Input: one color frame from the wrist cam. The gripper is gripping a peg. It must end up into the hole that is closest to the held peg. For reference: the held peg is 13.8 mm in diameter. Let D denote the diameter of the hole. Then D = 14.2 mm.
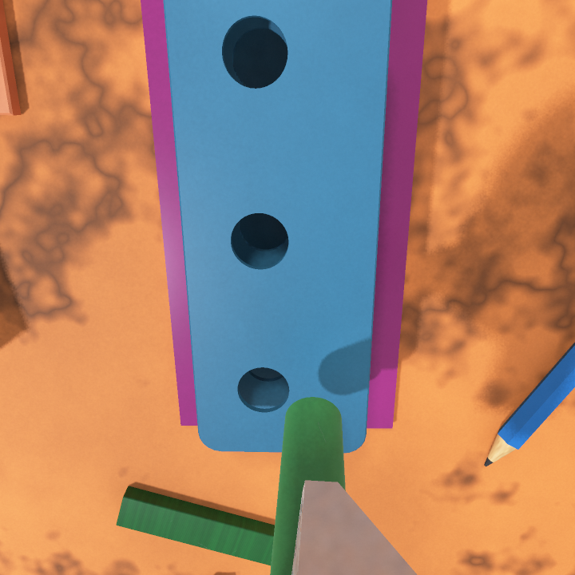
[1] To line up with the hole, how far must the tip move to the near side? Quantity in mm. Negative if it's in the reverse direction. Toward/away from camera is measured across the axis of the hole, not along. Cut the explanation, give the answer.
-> -1.6
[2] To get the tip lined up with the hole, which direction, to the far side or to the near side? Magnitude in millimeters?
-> 1.6 mm to the far side
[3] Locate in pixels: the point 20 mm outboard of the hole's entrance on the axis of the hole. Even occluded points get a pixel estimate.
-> (256, 436)
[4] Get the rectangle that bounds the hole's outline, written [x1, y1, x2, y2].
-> [237, 367, 289, 412]
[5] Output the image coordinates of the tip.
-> (313, 419)
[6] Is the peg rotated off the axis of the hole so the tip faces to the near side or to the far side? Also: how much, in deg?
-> 7° to the near side
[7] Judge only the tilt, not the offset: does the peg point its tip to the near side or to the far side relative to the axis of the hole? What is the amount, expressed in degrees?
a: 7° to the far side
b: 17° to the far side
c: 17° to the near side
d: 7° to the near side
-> d
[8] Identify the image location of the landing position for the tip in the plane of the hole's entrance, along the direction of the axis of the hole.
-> (312, 388)
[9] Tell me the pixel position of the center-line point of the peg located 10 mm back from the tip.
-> (312, 449)
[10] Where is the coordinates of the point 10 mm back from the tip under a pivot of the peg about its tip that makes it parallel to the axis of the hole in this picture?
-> (314, 445)
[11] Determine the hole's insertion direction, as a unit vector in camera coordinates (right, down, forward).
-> [0.03, -0.34, 0.94]
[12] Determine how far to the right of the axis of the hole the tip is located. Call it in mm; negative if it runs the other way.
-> +13.3
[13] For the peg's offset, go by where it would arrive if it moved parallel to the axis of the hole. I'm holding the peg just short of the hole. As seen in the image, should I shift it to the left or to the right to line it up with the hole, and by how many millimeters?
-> To the left, 13.3 mm
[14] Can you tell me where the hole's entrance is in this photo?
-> (263, 390)
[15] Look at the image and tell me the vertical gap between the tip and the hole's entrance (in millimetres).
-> 14.3
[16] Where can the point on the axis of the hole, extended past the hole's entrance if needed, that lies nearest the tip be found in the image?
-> (258, 421)
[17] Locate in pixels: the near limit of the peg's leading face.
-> (315, 397)
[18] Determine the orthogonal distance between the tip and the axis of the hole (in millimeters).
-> 13.4
